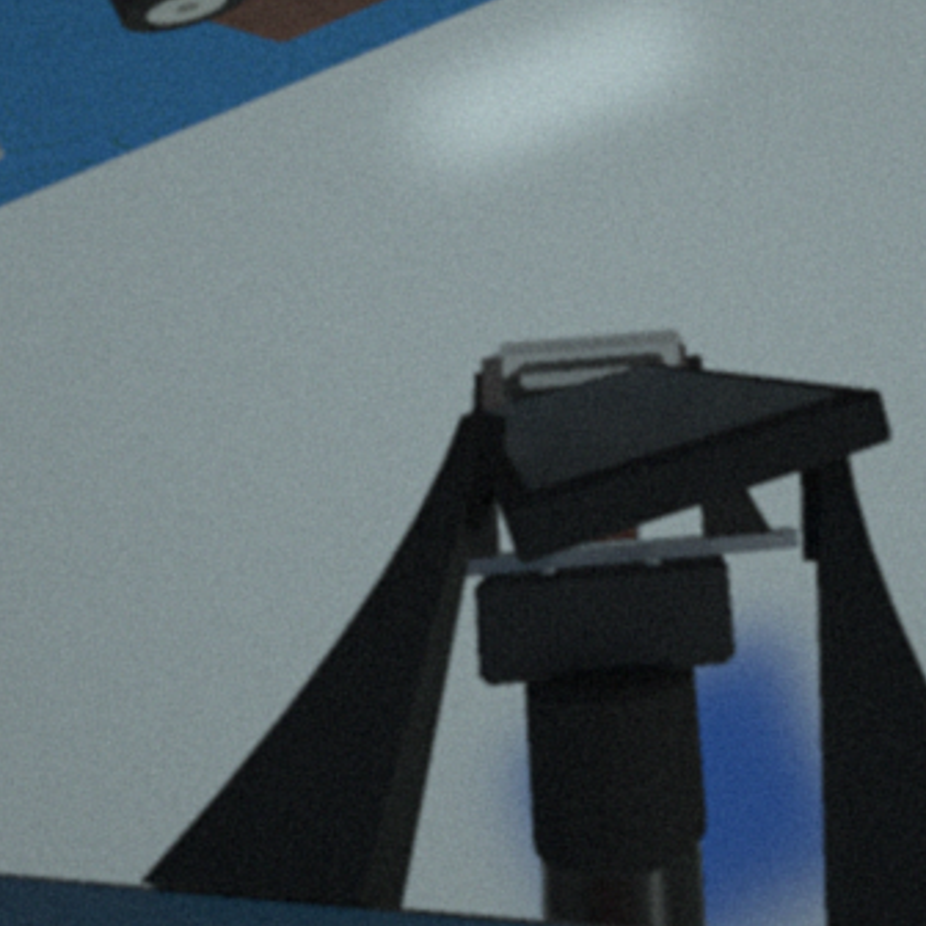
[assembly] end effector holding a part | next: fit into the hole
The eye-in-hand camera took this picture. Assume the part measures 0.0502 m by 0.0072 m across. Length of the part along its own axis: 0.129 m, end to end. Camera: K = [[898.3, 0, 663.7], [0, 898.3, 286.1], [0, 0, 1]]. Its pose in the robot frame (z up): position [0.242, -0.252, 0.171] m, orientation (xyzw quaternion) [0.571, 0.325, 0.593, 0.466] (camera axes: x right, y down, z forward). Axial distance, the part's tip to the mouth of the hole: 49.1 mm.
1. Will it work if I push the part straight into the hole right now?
No. Tilt the part's rear end 12° left and 3° down in the image, pivoting on its leading end. Roll it 10° clockwise, as seen from its rear end. Move the part 0.3 cm right and 0.2 cm down in the image. Then guide it straight in.
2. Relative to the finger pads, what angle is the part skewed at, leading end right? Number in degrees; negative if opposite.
-17
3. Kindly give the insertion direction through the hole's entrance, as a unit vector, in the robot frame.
[0.98, -0.18, 0.12]
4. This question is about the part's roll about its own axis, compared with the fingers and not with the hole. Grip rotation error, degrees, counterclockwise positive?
+18°
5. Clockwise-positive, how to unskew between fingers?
+18°
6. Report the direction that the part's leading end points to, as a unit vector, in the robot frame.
[0.92, -0.39, 0.09]
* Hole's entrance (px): (585, 384)
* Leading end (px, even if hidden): (566, 400)
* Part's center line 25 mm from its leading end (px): (580, 407)
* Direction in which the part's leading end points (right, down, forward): [-0.24, 0.05, 0.97]
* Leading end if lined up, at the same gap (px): (577, 406)
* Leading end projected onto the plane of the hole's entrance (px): (576, 379)
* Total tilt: 12°
